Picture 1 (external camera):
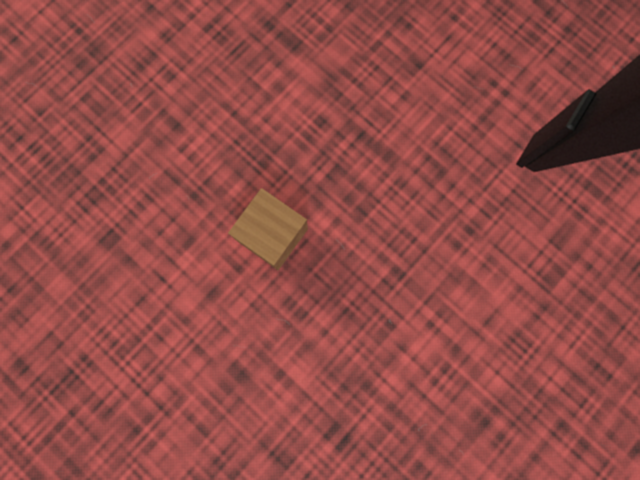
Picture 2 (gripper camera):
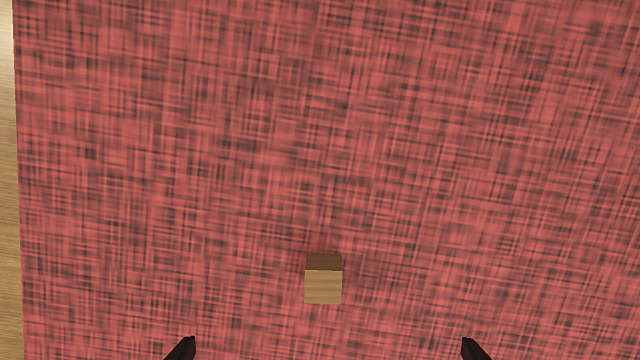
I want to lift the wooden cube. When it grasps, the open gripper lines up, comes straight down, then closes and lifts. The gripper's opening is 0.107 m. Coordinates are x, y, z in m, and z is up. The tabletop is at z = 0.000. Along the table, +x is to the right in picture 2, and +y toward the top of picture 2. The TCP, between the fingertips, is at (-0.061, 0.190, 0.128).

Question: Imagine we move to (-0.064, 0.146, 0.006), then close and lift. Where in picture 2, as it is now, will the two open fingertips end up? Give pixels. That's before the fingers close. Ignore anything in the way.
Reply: (247, 286) and (401, 286)

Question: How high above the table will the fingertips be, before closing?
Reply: 0.006 m

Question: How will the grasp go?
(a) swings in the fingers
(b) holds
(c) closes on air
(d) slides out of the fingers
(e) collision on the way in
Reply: b

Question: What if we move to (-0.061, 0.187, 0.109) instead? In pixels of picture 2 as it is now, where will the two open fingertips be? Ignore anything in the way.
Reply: (208, 323) and (448, 324)

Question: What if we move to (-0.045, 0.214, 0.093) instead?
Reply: (247, 252) and (478, 252)

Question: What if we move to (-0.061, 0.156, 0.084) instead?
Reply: (224, 346) and (430, 347)
